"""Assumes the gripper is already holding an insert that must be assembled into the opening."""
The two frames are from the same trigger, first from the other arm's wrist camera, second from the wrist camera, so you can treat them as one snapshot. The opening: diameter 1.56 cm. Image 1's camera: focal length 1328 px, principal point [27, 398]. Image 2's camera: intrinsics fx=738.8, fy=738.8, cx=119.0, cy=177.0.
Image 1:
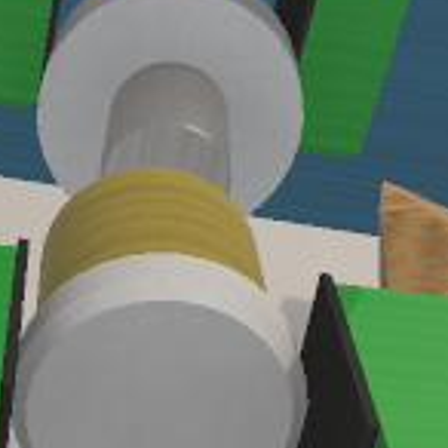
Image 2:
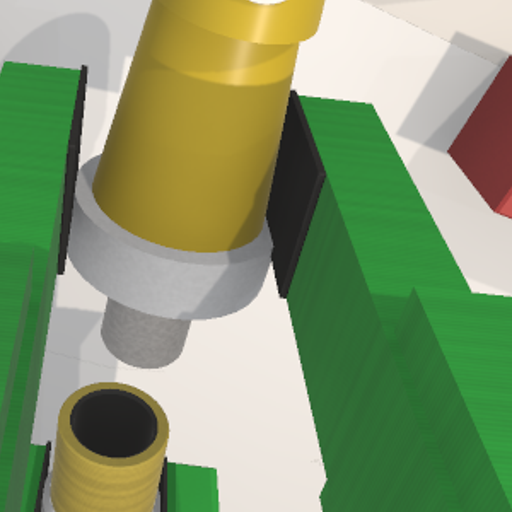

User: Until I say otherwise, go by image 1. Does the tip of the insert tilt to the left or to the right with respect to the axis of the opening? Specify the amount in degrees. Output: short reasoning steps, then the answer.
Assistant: Tip at [164, 183]
50 mm back along its center line: [173, 43]
If it were straight, that would be at [150, 46]
The difference has a component of 22.8 px to the right
At about 6.99 px/mm, that's 22.8 / 6.99 = 3.3 mm
Its rear end leans asin(3.3 / 50) = 4° that way, so its tip points to the left
Answer: 4 degrees left
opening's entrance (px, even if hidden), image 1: [148, 266]
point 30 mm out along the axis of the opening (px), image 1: [140, 152]
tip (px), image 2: [141, 339]
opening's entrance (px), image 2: [114, 421]
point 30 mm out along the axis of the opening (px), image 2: [134, 297]
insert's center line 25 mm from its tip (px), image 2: [171, 223]
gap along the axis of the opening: 21.2 mm
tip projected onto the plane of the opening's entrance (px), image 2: [126, 423]
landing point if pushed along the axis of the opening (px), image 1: [173, 268]
